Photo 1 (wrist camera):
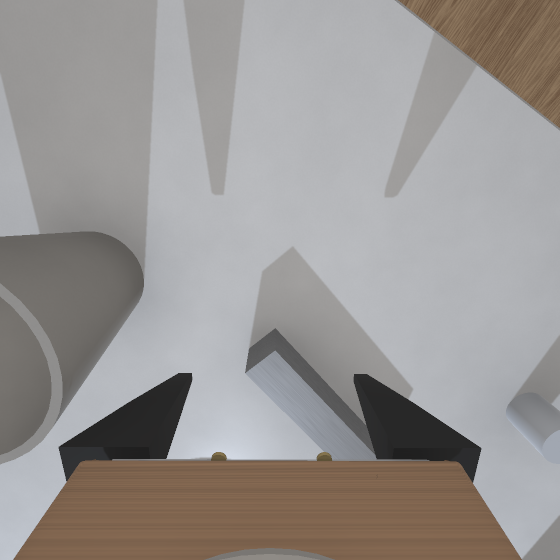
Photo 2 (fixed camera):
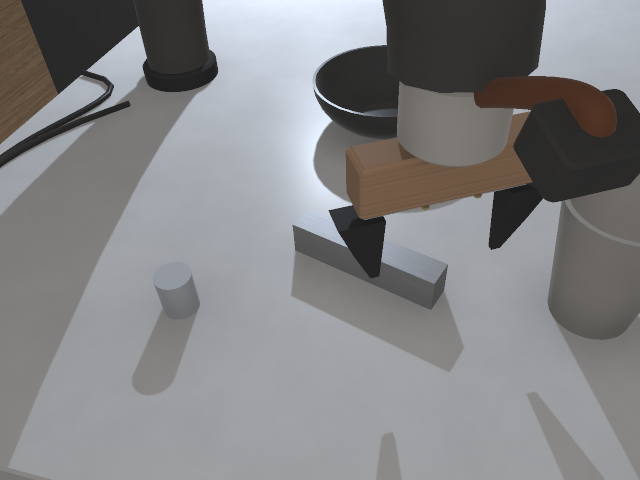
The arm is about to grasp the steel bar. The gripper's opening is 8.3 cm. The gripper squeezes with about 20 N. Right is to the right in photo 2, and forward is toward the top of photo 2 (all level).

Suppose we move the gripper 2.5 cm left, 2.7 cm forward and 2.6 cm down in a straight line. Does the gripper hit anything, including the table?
No.
